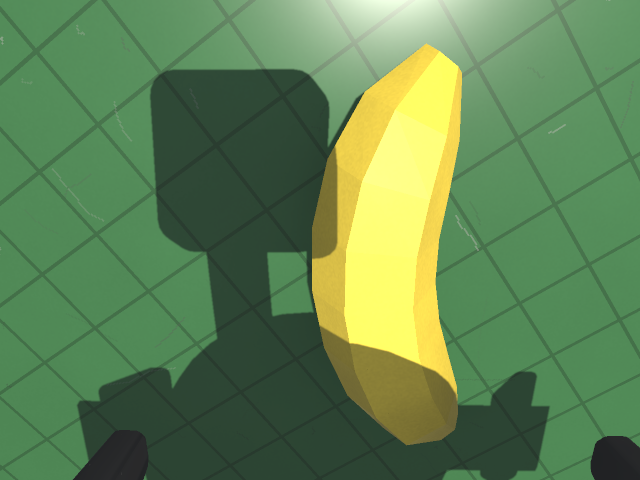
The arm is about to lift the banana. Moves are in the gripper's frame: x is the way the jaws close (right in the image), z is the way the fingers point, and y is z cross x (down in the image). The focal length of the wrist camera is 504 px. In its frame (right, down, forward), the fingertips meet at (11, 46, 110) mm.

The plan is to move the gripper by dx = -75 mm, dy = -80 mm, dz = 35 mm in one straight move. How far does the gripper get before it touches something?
About 57 mm
